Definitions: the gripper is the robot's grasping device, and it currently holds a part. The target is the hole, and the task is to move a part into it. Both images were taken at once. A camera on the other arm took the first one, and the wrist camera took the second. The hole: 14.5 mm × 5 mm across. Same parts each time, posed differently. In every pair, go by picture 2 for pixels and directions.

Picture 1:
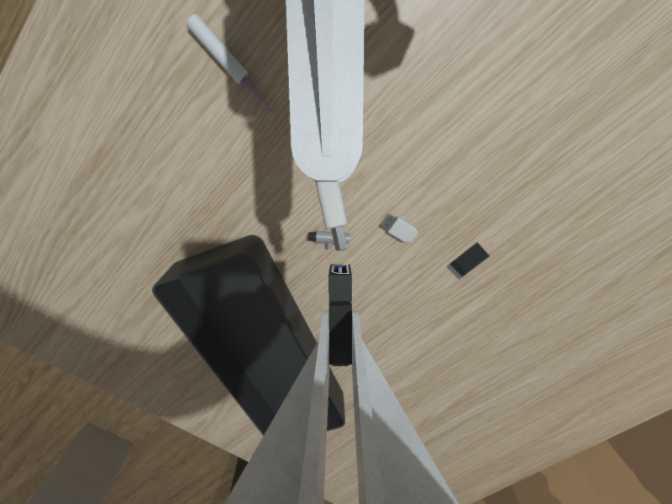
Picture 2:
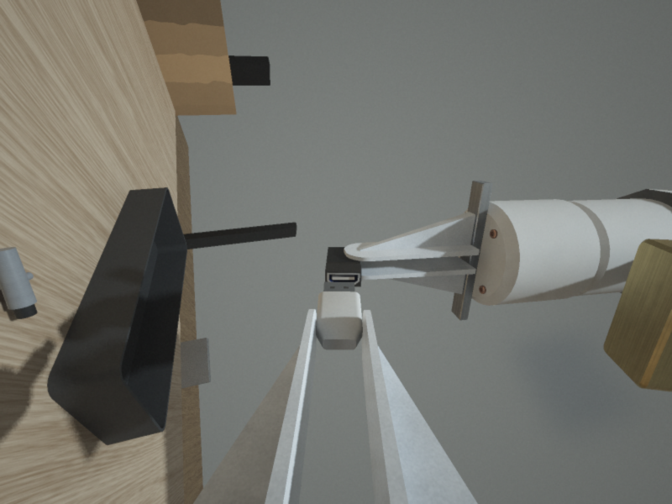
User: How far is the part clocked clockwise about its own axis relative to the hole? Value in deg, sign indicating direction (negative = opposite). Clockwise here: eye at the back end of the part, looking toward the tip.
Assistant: 0
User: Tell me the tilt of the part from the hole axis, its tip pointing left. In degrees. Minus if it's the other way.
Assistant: +1
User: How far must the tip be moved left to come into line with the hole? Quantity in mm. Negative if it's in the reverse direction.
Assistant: -2.0
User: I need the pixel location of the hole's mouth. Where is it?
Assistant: (343, 279)
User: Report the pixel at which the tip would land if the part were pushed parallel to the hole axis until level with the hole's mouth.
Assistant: (339, 278)

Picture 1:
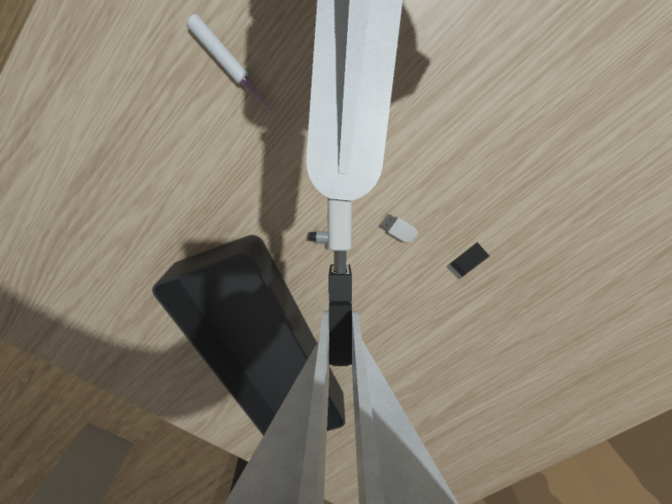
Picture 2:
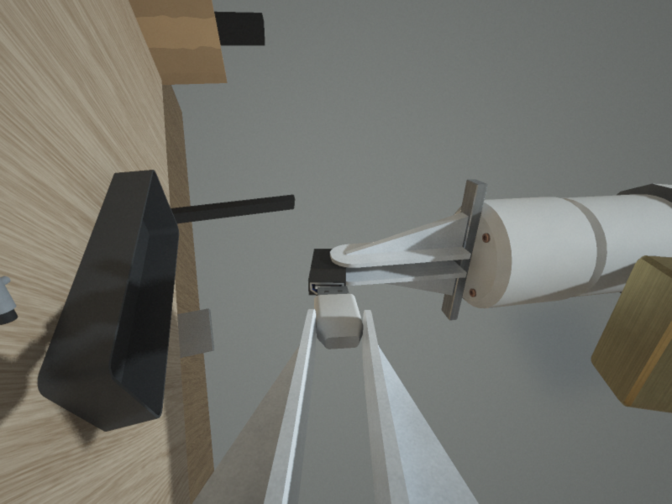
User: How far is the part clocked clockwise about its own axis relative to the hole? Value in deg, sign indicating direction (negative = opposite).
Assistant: +1
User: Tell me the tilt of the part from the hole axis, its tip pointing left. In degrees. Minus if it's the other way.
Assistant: +8
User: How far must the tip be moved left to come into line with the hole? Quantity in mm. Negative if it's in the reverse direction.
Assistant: +2.4
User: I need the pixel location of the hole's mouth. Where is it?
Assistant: (327, 288)
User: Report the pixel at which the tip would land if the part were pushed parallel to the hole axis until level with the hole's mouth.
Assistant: (332, 288)

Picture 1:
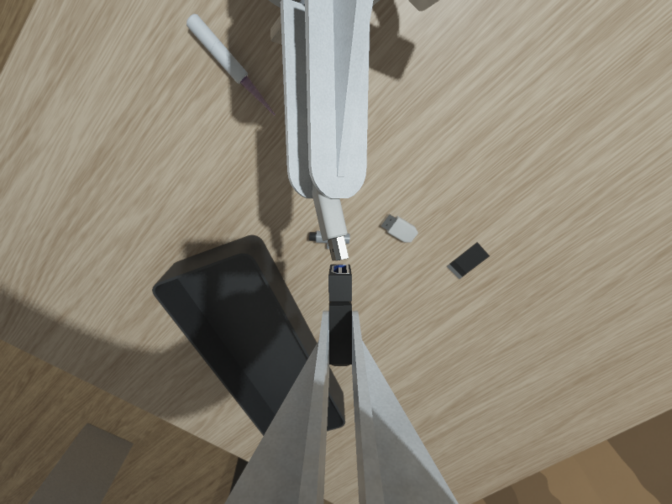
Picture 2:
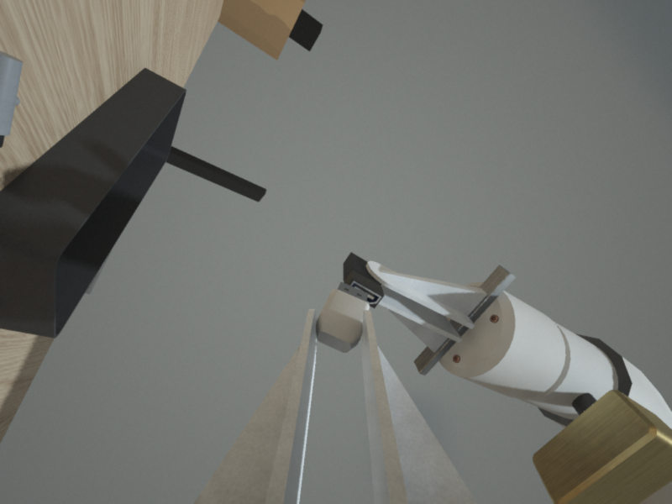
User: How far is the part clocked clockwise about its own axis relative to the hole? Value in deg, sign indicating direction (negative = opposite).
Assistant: -12
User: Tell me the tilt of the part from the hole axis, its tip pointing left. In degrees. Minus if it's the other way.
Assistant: -14
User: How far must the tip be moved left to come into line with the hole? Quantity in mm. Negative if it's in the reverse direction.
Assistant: -4.9
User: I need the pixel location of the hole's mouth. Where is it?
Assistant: (364, 293)
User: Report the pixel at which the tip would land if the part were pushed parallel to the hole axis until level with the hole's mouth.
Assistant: (353, 288)

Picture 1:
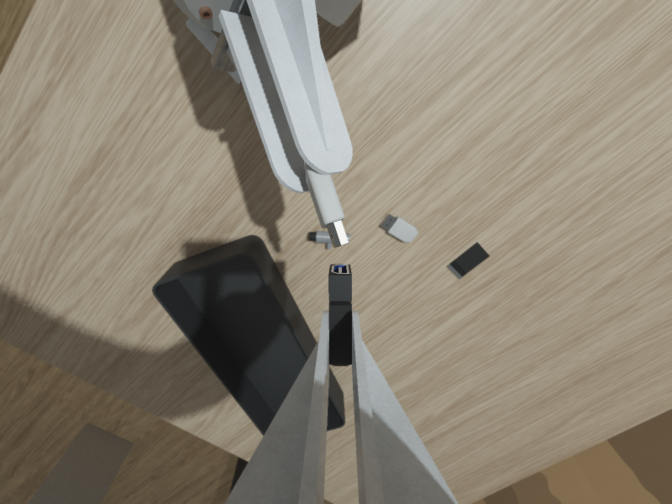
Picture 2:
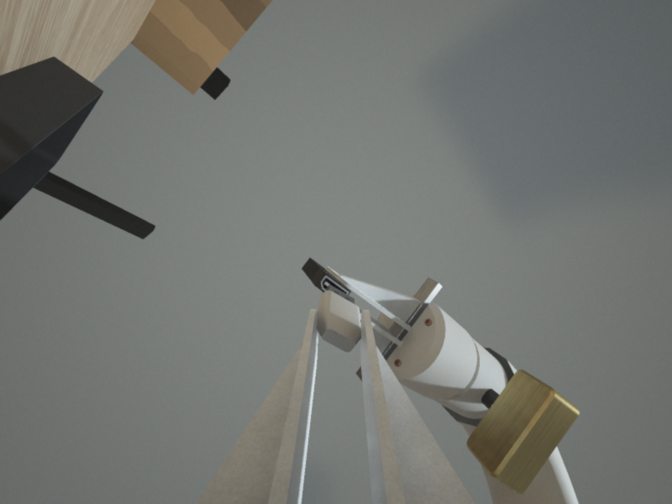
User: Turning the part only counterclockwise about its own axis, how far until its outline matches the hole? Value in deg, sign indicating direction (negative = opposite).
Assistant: -9
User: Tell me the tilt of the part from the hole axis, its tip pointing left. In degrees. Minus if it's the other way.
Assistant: -18
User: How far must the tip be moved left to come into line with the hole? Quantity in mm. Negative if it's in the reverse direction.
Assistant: +0.1
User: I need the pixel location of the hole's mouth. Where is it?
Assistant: (333, 289)
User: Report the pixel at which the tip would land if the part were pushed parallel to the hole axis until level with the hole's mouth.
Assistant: (333, 288)
